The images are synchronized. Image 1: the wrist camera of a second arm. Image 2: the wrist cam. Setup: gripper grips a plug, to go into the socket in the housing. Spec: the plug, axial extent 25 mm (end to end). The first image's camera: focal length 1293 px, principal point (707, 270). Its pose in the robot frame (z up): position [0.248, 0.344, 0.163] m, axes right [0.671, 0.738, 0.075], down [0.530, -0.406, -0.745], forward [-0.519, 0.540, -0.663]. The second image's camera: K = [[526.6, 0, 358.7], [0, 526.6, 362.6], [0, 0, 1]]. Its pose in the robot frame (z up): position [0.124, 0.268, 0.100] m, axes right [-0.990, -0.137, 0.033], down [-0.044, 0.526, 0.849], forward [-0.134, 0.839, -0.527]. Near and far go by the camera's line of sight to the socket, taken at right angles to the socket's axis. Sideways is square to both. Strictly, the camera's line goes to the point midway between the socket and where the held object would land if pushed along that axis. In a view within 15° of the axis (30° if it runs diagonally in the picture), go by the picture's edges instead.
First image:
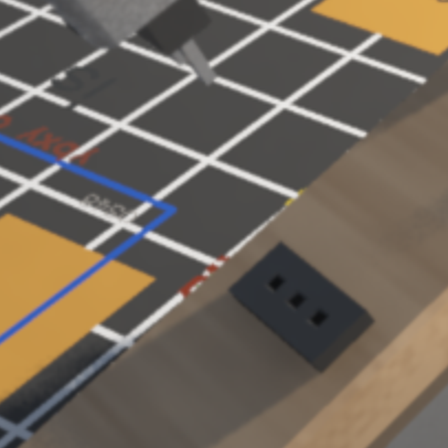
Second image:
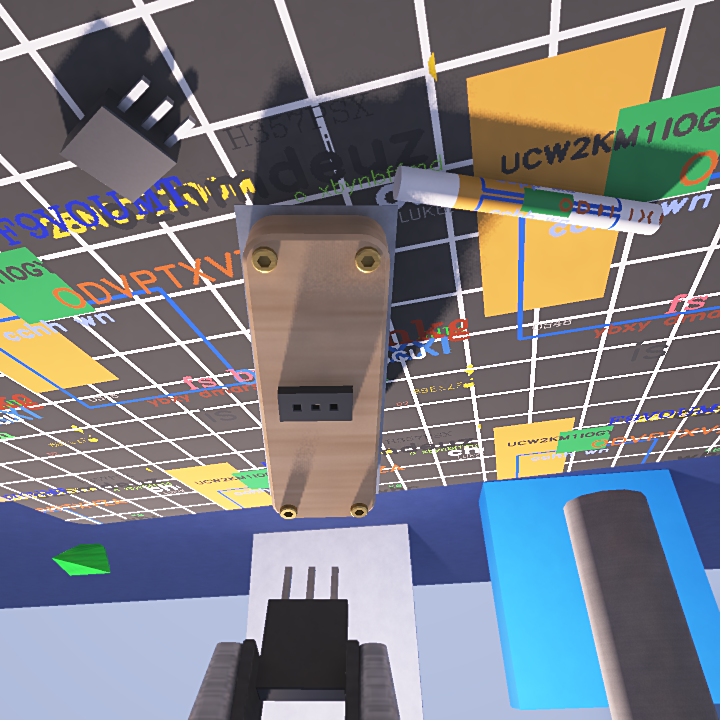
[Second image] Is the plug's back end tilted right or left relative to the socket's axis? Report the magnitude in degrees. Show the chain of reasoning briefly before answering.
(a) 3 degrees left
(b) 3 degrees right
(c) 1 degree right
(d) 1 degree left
Leading end at (312, 568)
20 mm back along its center line: (304, 666)
If it were straight, that would be at (309, 665)
The difference has a component of 5.0 px left
At about 5.3 px/mm, that's 5.0 / 5.3 = 0.9 mm
Its back end leans asin(0.9 / 20) = 3° that way, so its leading end points right
Answer: a
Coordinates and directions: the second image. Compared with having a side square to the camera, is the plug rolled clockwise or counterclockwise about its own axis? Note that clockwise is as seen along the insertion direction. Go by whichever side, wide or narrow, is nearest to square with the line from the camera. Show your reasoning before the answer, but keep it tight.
Across its leading end, its midline runs from (285, 568) to (338, 568)
Square to the camera, that would run from (285, 566) to (338, 570)
So it's rolled about 6° counterclockwise
Answer: Counterclockwise
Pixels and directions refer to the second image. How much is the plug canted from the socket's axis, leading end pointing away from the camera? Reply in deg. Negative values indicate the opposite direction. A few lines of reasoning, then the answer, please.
Leading end at (312, 568)
20 mm back along its center line: (304, 666)
If it were straight, that would be at (309, 665)
The difference has a component of 1.2 px away from the camera
At about 2.37 px/mm, that's 1.2 / 2.37 = 0.5 mm
Its back end leans asin(0.5 / 20) = 1° that way, so its leading end points toward the camera
Answer: -1
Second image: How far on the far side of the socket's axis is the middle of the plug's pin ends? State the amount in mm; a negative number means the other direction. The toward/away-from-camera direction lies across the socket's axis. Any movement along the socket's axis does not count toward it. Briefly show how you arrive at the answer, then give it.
The second image: leading end at (312, 568), socket at (315, 407)
The first image: leading end at (182, 59), socket at (295, 299)
Let g be the gap along the axis, d the offset away from the second image's camera, and s the offset to the right in the second image
s ≈ 0.3 mm
In the second image it looks 35.2 mm out along the axis: 0.67 g + 0.74 d = 35.2
In the first image it looks 7.5 mm across the axis (right is positive): 1.0 d - 0.08 s = 7.5
Solving: g = 44.2 mm, d = 7.5 mm
Answer: 7.5
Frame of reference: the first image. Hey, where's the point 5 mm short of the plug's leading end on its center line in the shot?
(161, 30)
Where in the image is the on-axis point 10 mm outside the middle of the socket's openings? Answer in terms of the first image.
(264, 262)
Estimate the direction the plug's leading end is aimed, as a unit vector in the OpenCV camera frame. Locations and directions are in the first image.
[0.12, 0.53, 0.84]
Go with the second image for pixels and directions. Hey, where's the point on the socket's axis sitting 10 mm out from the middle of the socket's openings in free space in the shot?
(314, 433)
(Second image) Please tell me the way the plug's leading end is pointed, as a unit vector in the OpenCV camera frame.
[0.00, -0.62, 0.78]
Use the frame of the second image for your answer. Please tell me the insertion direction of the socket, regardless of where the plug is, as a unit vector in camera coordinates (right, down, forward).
[-0.04, -0.61, 0.79]
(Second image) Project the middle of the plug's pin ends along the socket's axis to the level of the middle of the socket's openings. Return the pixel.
(316, 427)
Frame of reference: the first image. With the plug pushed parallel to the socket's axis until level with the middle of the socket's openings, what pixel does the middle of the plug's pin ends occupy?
(335, 263)
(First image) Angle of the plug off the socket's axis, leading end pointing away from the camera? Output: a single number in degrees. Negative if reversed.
3
